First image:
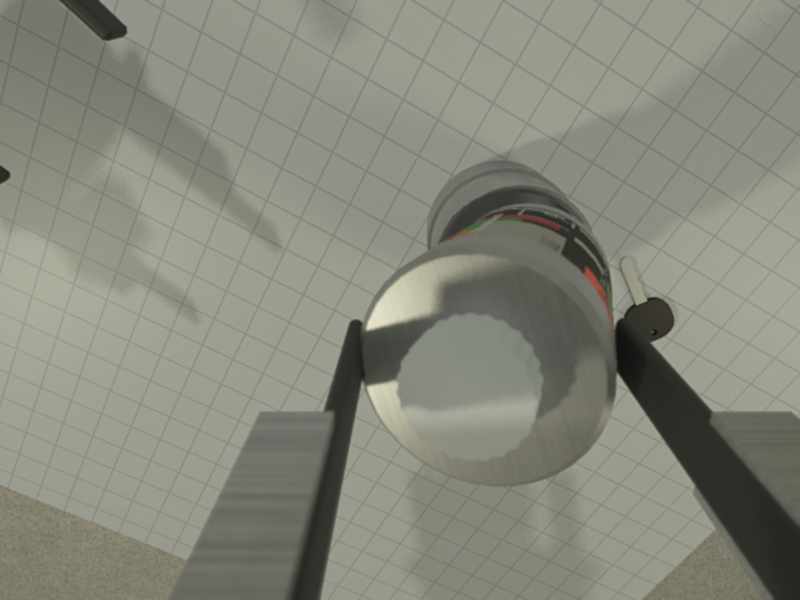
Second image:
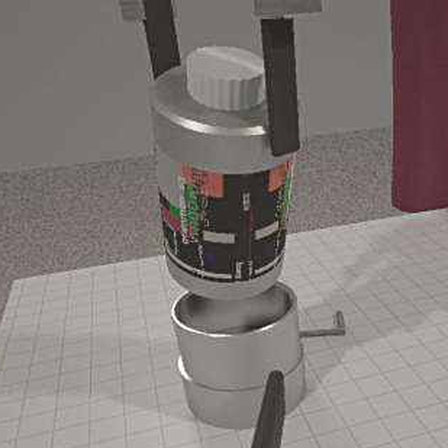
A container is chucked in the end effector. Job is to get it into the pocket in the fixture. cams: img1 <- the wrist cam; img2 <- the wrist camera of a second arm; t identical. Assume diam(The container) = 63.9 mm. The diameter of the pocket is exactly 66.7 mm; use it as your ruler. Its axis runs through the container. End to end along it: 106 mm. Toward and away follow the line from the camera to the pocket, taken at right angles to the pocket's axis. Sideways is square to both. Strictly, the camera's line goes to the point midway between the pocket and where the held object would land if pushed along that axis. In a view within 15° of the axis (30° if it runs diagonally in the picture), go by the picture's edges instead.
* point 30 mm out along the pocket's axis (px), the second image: (228, 255)

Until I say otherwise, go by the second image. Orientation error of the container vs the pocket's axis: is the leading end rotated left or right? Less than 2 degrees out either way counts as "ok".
left

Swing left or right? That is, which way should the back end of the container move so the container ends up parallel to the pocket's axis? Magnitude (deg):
left, 6.6 degrees

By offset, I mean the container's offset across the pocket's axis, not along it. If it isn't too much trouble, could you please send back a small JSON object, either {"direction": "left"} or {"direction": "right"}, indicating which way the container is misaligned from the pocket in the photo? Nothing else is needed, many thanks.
{"direction": "left"}

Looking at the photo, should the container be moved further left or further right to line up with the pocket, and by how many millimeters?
Further right, 1.9 mm
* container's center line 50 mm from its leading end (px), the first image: (505, 320)
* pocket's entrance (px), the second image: (234, 302)
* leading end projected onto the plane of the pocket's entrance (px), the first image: (514, 262)

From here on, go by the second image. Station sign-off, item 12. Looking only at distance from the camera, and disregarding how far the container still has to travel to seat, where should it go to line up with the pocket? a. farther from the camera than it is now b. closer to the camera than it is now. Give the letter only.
a
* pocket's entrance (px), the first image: (514, 267)
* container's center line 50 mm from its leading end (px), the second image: (226, 183)
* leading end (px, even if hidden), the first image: (525, 282)
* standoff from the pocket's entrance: 26.8 mm

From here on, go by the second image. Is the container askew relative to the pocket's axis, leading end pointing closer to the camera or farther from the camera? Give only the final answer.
farther
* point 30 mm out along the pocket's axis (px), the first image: (527, 291)
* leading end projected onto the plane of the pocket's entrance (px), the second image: (231, 304)
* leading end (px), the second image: (225, 261)

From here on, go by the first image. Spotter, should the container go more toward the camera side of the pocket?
No

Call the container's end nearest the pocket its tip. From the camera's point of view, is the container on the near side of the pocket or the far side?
The near side.
